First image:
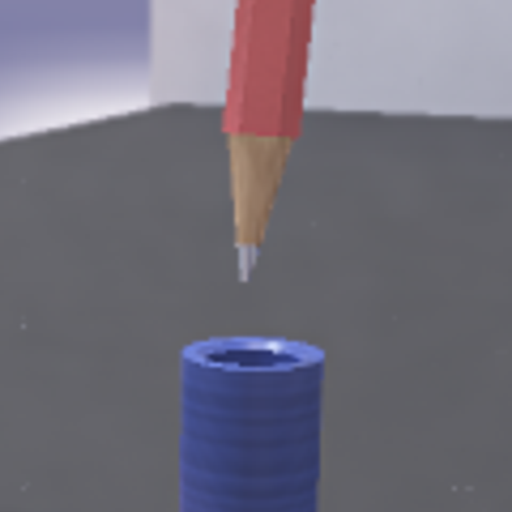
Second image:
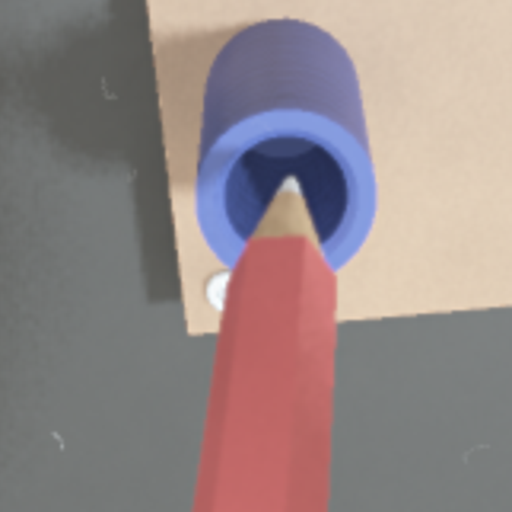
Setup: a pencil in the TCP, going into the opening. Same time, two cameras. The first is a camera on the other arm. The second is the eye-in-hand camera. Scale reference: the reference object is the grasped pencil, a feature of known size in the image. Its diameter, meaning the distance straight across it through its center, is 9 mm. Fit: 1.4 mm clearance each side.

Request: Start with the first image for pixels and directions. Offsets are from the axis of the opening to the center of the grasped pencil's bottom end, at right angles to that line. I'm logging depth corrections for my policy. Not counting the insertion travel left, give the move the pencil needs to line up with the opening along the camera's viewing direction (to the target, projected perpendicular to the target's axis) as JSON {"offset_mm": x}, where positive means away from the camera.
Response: {"offset_mm": 5.2}
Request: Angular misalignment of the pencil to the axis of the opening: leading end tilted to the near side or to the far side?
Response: near side
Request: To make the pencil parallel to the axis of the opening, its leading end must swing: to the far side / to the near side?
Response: far side
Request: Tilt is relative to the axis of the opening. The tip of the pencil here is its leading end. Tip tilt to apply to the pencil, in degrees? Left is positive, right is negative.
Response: -4°
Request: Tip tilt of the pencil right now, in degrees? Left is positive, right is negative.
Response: +4°
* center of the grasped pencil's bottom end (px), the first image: (244, 281)
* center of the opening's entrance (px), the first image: (252, 353)
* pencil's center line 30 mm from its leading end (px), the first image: (272, 30)
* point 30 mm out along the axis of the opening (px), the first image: (260, 112)
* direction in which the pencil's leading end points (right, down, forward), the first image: [-0.07, 0.98, 0.18]
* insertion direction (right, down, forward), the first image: [0.03, 0.96, 0.27]
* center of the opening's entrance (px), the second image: (285, 200)
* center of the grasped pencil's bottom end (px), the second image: (290, 181)
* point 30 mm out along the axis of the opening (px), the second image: (290, 329)
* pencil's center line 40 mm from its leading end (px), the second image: (266, 438)
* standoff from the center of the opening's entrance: 10.2 mm
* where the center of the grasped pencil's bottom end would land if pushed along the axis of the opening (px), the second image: (288, 145)
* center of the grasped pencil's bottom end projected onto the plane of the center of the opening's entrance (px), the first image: (242, 363)
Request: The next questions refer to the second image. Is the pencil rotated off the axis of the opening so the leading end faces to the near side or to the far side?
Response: near side
